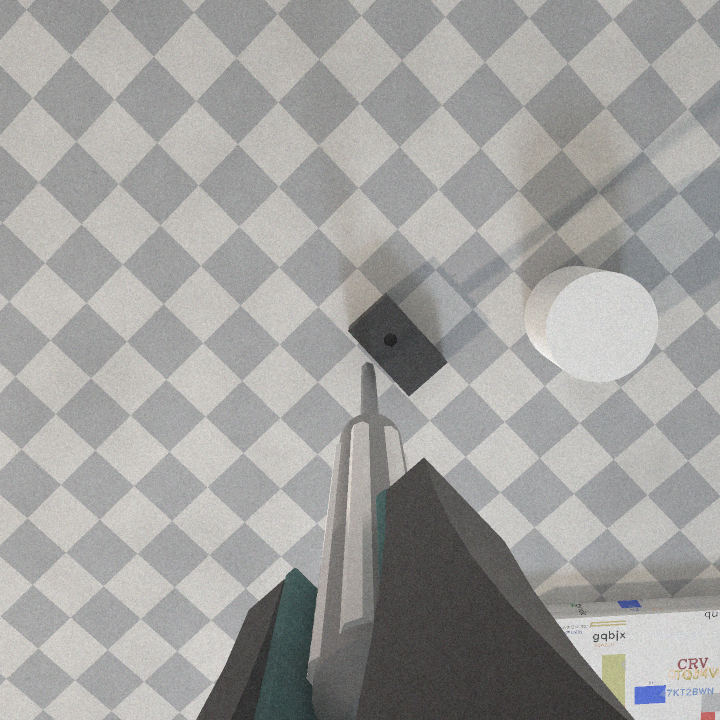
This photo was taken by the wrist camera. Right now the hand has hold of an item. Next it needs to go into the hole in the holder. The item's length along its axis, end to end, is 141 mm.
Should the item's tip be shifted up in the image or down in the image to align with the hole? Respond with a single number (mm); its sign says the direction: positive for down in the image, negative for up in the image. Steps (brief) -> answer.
Tip at (368, 368), hole at (390, 339)
Gap along the axis ≈ 1.7 mm
Pushed straight in, it lands at (368, 366)
Its miss has a component of 27.0 px down in the image
Scale that way ≈ 3.44 px/mm
Offset = 27.0 / 3.44 = 7.8 mm
Final answer: -7.8
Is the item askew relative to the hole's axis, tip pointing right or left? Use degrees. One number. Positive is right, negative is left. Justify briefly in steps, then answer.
Tip at (368, 368)
50 mm back along its center line: (369, 416)
If it were straight, that would be at (369, 416)
The difference has a component of 0.0 px right
At about 4.71 px/mm, that's 0.0 / 4.71 = 0.0 mm
Its tail end leans asin(0.0 / 50) = 0° that way
Final answer: 0
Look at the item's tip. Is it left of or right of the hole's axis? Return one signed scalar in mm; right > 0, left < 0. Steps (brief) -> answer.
Tip at (368, 368), hole at (390, 339)
Gap along the axis ≈ 1.7 mm
Pushed straight in, it lands at (368, 366)
Its miss has a component of 22.2 px left
Scale that way ≈ 3.5 px/mm
Offset = 22.2 / 3.5 = 6.3 mm
Final answer: -6.3
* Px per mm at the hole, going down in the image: 3.5
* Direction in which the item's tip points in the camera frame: [0.01, -0.19, 0.98]
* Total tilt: 0°
